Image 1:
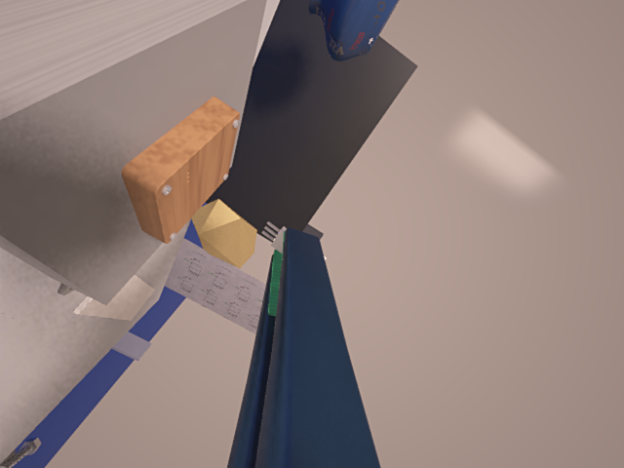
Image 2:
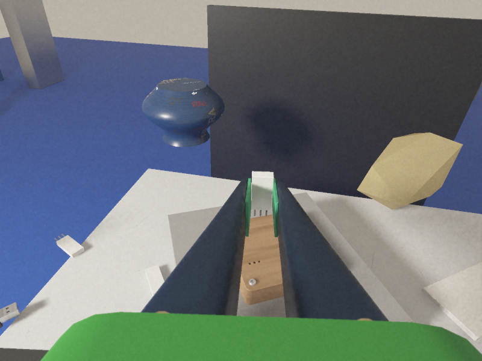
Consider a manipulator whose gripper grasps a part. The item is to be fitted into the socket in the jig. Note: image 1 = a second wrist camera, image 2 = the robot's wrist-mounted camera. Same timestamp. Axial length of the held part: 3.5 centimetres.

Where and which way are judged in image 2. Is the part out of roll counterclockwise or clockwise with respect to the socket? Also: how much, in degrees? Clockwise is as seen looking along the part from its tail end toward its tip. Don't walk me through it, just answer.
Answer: 21 deg clockwise
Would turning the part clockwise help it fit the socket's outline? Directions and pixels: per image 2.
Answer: No.
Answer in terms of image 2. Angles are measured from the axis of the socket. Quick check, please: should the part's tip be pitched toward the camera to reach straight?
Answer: Yes
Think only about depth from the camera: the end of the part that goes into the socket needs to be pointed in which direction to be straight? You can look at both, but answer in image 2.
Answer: Toward the camera
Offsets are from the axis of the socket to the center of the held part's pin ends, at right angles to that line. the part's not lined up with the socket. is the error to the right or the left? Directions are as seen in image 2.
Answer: to the right
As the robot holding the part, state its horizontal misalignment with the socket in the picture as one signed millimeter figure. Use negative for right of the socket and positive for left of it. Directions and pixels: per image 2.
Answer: -0.9 mm
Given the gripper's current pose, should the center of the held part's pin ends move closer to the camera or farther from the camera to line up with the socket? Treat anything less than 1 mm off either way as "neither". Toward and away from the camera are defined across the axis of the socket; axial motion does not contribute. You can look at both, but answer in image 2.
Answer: farther
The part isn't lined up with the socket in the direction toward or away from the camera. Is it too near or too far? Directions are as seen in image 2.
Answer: Too near
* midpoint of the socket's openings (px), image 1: [188, 176]
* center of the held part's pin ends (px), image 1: [265, 227]
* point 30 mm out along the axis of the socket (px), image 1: [242, 208]
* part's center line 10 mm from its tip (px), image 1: [280, 238]
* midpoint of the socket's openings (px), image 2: [254, 262]
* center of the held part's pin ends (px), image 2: [260, 215]
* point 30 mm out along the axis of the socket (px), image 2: [257, 230]
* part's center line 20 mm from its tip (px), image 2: [261, 193]
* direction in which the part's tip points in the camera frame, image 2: [0.01, 0.72, 0.69]
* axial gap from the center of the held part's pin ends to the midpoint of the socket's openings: 44.8 mm
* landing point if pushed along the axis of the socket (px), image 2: [255, 264]
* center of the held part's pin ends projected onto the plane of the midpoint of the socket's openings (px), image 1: [185, 179]
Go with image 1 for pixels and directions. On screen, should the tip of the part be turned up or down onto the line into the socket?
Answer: down
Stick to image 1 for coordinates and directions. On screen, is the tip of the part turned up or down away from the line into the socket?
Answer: up
